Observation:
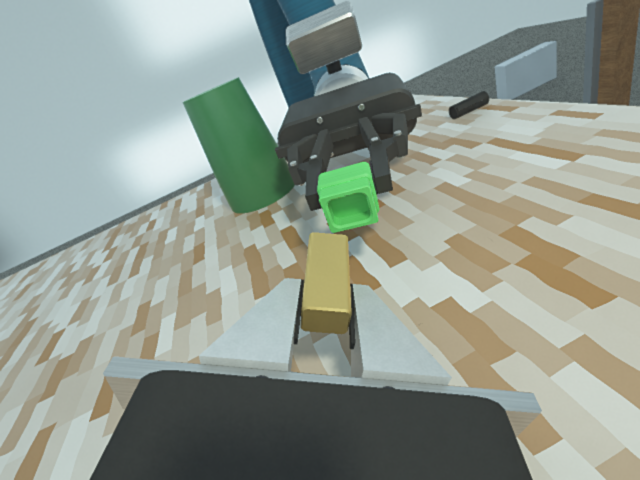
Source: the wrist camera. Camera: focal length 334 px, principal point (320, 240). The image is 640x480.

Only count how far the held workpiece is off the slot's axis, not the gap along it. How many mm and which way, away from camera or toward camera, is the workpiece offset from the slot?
2.3 mm away from the camera.
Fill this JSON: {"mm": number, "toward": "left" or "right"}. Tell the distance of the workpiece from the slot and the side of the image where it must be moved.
{"mm": 10.8, "toward": "right"}
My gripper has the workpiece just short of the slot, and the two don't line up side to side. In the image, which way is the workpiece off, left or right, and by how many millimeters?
Left, 10.8 mm
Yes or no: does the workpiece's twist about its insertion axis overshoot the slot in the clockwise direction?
Yes
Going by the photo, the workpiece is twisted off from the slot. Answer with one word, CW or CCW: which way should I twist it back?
CCW
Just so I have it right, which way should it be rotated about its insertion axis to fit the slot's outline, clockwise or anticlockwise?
Anticlockwise
